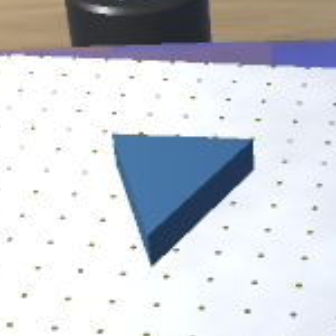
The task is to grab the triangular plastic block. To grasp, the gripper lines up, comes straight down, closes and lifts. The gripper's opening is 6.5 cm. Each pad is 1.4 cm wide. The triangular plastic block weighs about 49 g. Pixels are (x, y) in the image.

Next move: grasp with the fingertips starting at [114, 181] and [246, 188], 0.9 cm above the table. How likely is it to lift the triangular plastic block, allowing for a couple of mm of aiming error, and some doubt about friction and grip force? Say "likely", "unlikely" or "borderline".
borderline
